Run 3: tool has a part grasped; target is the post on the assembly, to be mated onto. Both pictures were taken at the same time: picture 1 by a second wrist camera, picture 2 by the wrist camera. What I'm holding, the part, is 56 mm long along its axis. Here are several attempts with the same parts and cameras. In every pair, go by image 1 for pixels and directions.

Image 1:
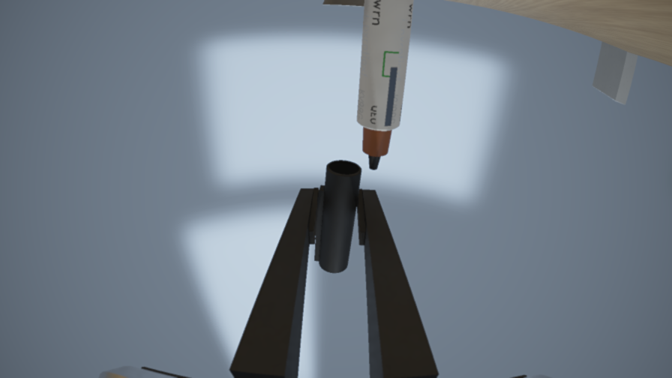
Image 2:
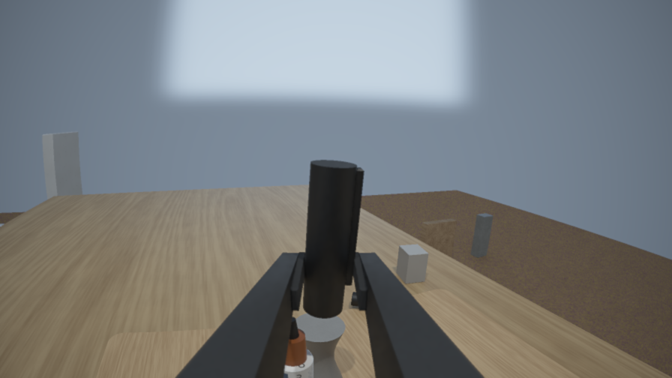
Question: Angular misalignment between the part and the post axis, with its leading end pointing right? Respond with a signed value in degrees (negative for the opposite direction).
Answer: 2
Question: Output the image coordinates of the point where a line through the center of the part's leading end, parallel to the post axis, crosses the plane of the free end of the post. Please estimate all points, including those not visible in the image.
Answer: (344, 161)

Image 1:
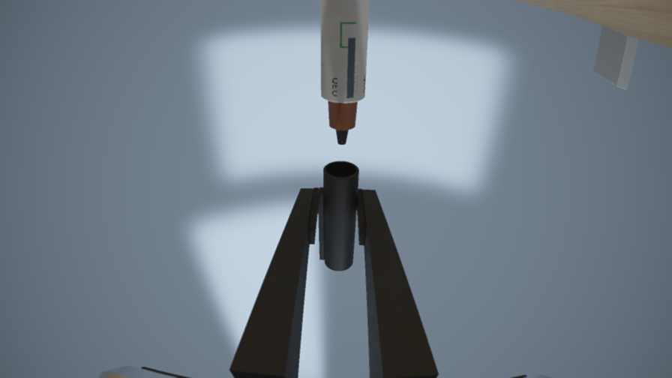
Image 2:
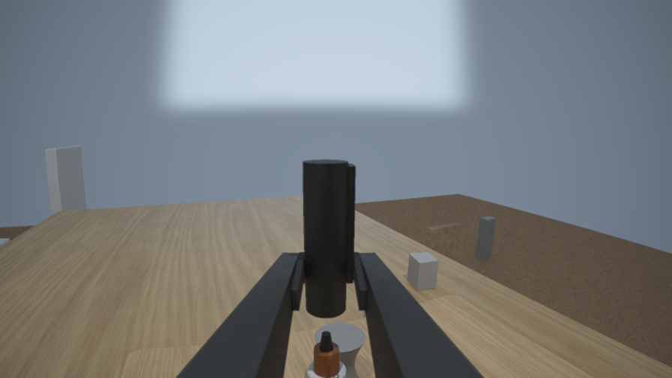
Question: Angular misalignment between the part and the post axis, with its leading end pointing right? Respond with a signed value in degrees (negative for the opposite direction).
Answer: 0
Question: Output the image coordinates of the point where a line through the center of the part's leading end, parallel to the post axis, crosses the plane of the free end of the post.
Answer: (341, 143)

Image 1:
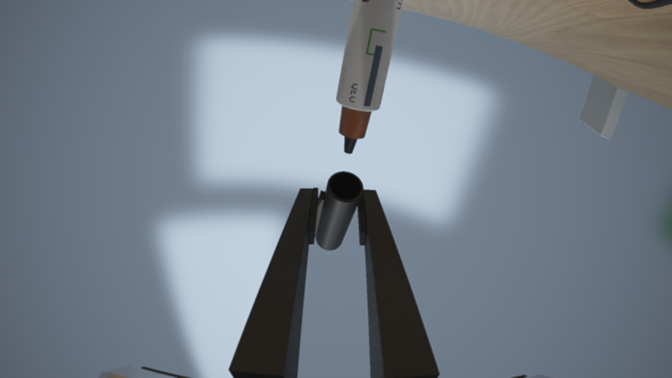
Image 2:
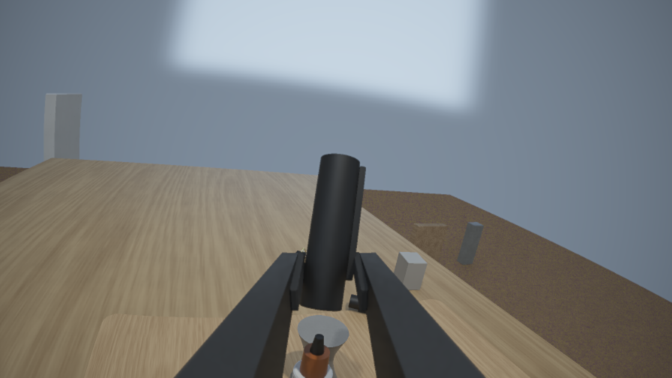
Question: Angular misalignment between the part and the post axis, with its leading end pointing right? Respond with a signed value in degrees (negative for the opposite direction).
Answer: 3
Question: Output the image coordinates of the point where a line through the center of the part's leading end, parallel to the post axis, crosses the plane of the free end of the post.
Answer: (352, 154)
